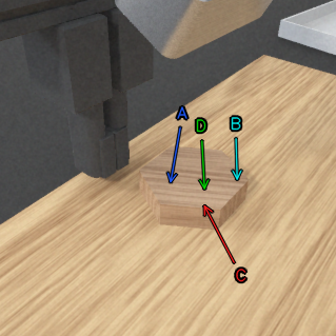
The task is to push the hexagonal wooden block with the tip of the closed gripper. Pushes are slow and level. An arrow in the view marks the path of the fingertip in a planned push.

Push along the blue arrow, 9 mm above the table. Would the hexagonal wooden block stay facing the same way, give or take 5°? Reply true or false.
false
